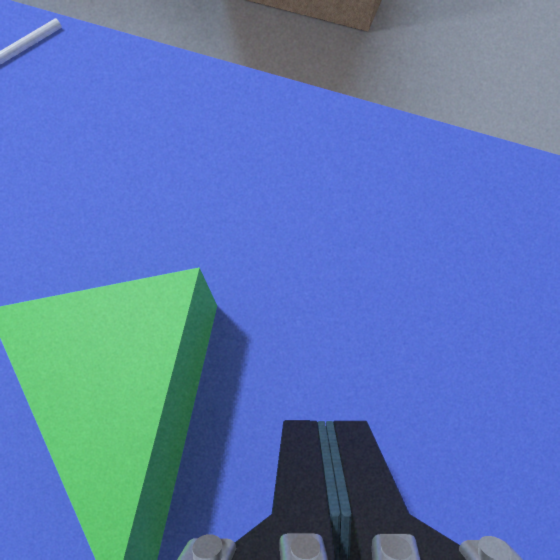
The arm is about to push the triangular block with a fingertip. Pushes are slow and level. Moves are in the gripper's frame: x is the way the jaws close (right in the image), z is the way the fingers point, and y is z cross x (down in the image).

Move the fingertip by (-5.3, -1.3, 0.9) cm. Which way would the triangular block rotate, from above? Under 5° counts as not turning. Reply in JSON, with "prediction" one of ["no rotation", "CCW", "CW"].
{"prediction": "no rotation"}

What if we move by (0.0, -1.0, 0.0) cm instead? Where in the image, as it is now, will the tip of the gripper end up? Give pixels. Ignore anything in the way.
(325, 412)

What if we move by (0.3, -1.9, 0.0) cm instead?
(338, 378)
